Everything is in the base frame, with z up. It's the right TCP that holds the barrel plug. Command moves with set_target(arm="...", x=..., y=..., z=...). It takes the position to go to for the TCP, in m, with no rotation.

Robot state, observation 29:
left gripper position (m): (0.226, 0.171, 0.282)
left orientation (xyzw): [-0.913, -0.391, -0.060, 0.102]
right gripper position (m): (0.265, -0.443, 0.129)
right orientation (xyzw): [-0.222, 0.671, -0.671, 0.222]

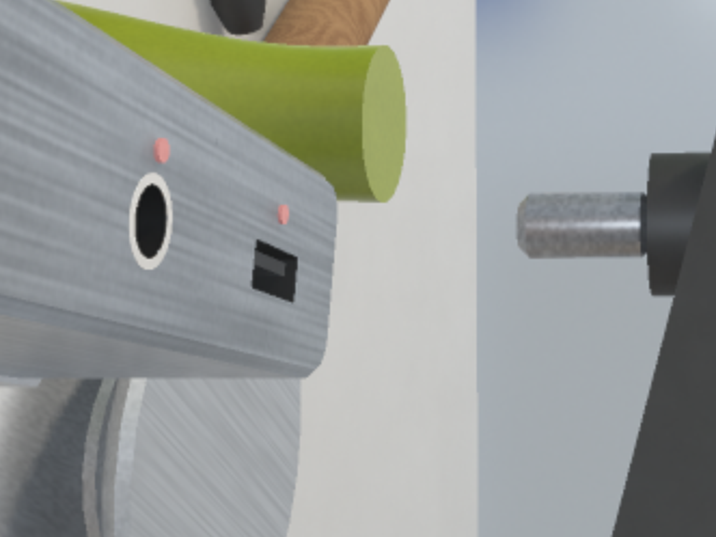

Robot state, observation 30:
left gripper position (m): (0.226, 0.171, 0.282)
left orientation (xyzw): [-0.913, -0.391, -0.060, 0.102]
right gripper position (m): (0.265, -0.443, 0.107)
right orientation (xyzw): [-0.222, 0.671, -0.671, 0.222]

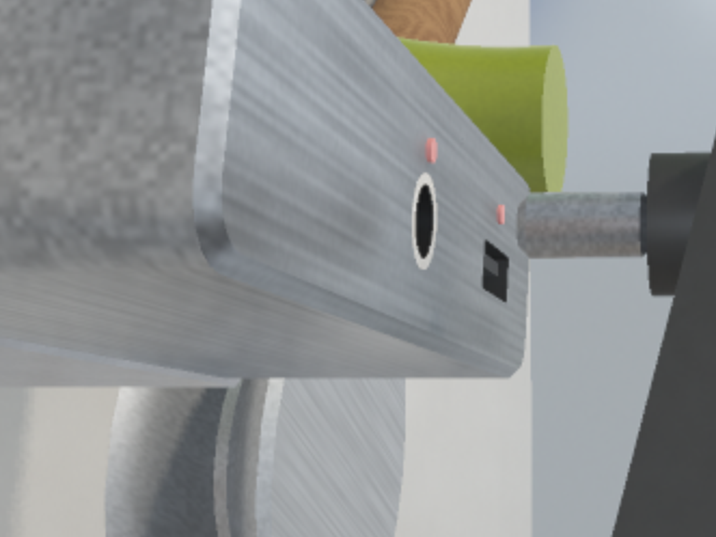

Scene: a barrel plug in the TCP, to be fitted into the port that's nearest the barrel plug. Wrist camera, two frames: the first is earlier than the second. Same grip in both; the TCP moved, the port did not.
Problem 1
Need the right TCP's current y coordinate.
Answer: -0.443
